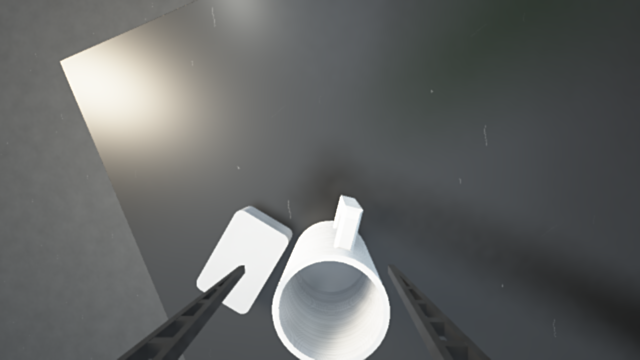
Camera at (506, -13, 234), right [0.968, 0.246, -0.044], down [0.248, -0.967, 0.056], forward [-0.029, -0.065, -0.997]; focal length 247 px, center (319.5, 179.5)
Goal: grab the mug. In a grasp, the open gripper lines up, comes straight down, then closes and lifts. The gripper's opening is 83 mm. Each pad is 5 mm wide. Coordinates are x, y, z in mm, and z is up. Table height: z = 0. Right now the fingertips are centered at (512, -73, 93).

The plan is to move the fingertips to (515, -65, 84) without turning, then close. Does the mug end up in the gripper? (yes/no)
no
